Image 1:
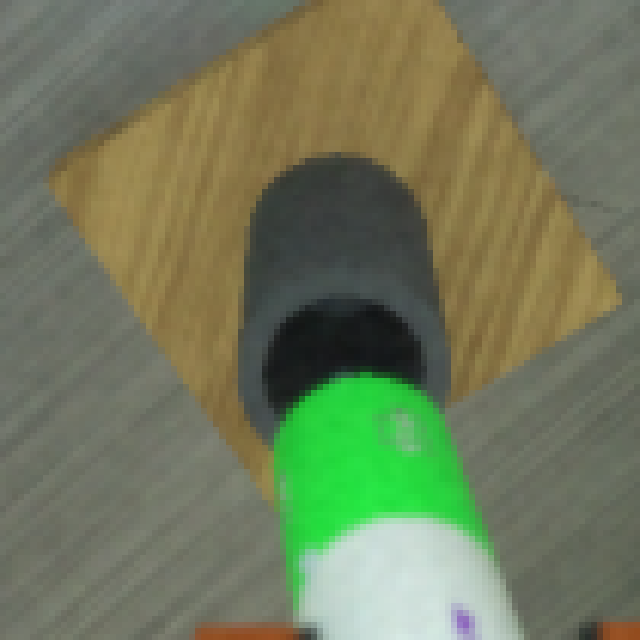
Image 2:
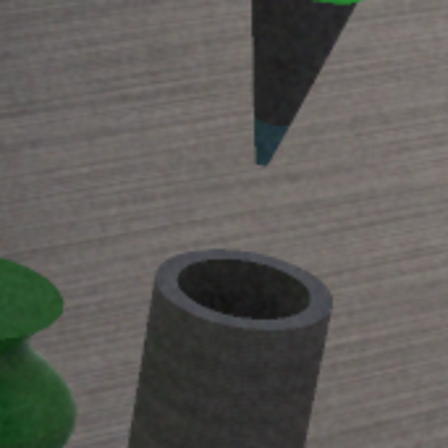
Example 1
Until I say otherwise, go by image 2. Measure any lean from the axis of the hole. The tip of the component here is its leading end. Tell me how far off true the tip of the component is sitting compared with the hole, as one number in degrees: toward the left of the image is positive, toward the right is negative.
3.5°
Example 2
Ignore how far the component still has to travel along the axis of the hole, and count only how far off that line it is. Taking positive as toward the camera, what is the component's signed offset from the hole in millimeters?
-4 mm
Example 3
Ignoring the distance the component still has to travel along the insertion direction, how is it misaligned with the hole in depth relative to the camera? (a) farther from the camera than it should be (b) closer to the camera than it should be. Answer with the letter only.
a
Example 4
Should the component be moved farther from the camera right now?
No
